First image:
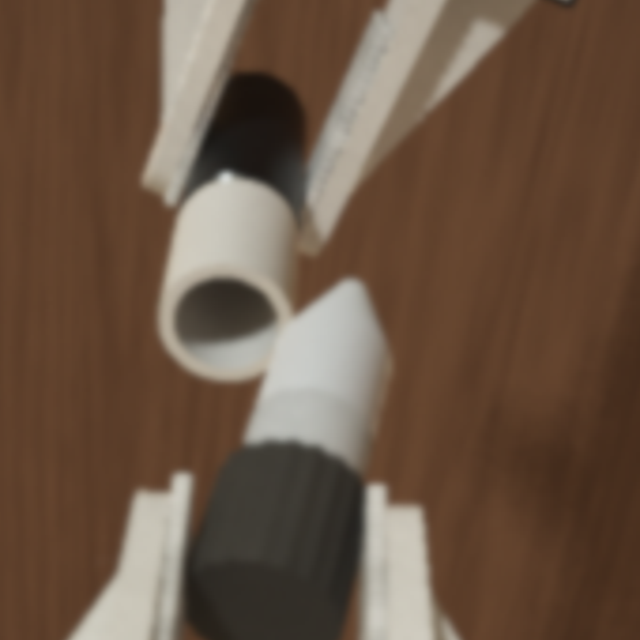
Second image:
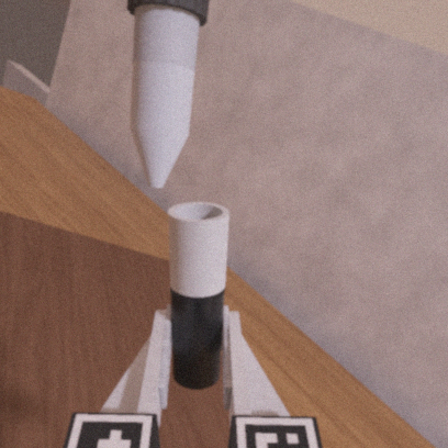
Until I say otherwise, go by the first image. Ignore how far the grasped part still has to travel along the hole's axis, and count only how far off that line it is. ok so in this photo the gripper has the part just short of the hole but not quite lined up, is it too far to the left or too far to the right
too far to the right
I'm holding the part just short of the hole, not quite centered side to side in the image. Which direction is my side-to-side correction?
Leftward.
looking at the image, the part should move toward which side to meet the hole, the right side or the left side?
the left side
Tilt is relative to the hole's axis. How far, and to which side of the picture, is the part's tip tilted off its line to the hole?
9° to the right
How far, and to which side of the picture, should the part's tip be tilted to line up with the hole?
9° to the left
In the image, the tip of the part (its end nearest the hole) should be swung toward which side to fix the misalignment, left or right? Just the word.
left
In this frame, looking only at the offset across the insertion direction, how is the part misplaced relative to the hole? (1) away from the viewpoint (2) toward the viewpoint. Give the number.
2
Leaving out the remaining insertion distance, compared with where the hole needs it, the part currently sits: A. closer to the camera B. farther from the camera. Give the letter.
A
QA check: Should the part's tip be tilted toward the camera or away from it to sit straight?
The tip should be tilted 9° away from the camera.
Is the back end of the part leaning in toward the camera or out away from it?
away
